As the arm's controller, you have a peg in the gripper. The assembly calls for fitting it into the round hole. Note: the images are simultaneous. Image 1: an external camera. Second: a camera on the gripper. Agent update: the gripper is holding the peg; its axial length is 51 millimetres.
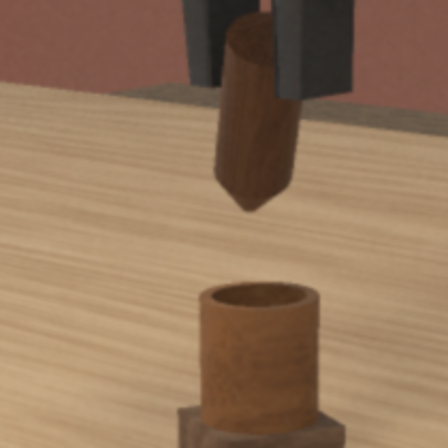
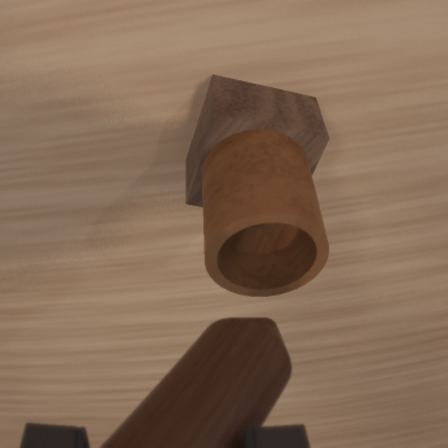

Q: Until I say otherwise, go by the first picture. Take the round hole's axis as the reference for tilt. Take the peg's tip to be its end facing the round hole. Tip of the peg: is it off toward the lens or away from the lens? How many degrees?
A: Away from the lens, 33°
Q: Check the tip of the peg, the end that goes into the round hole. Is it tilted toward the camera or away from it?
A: Away from it
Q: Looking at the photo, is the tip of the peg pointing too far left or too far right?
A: It's pointing too far left.
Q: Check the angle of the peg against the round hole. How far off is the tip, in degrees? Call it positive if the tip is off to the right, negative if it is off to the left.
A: -5°
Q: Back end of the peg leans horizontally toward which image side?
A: Right
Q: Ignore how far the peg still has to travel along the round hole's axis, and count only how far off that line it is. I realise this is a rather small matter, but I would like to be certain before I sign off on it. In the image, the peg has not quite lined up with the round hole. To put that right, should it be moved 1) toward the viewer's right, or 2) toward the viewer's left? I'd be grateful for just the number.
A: 1
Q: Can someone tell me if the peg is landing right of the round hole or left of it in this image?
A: It's landing left of it.
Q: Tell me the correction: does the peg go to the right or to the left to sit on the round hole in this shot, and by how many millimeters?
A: To the right, 2 millimeters
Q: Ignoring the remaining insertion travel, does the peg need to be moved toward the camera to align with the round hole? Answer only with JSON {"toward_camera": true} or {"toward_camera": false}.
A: {"toward_camera": false}
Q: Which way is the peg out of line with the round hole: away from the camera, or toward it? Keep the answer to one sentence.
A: It is out of line toward the camera.
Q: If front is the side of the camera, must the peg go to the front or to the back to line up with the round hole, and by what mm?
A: To the back, 5 mm.
